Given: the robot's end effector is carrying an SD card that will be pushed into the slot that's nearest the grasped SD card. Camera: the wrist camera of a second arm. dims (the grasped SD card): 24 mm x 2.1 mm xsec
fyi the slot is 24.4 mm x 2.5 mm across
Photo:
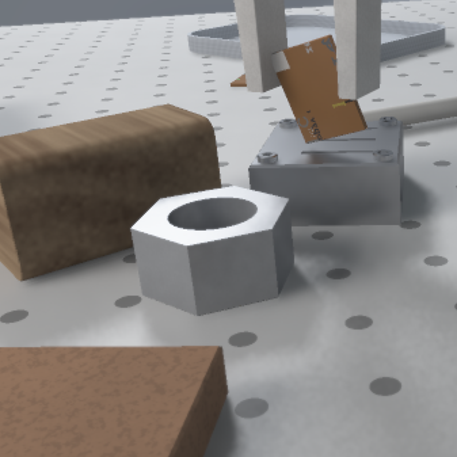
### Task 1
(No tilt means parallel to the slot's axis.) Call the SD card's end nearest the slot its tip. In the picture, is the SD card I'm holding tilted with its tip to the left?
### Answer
No
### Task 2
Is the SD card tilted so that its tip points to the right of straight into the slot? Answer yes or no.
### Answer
yes
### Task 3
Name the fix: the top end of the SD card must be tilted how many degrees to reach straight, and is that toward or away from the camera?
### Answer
2 degrees toward the camera
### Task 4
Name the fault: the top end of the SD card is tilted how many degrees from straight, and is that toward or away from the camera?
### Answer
2 degrees away from the camera
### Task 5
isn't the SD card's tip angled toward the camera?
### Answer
yes
